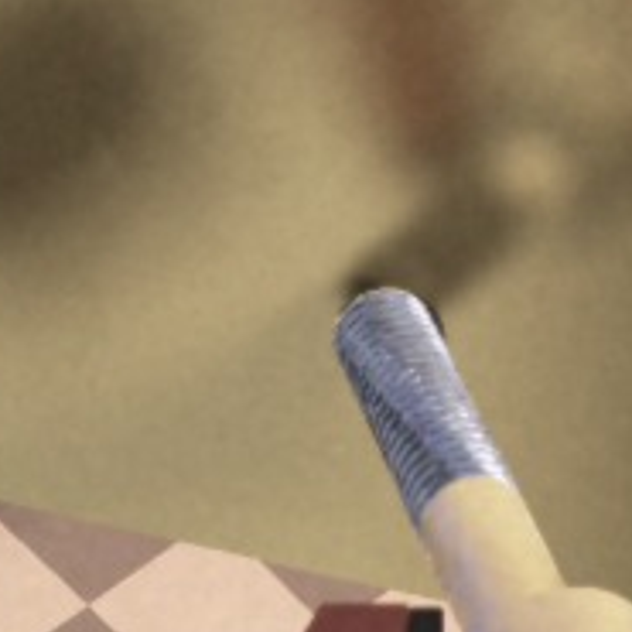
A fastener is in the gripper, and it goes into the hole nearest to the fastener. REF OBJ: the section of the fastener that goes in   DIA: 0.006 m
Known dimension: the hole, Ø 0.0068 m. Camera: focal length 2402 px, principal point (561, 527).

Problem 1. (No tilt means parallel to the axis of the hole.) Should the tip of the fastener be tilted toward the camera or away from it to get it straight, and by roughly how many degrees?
Away from the camera, 4°

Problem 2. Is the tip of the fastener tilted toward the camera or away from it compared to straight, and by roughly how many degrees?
Toward the camera, 4°

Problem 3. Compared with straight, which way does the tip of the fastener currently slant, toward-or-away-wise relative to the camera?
Toward the camera

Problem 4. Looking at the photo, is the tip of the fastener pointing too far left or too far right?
It's pointing too far left.

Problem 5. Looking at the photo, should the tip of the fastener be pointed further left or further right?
It should be pointed further right.

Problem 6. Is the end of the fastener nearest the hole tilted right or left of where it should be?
left

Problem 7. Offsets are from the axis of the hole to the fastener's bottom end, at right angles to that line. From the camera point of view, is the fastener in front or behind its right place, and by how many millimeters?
In front, 1.6 mm

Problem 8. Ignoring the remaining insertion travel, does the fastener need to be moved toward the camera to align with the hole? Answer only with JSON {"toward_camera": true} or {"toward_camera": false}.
{"toward_camera": false}
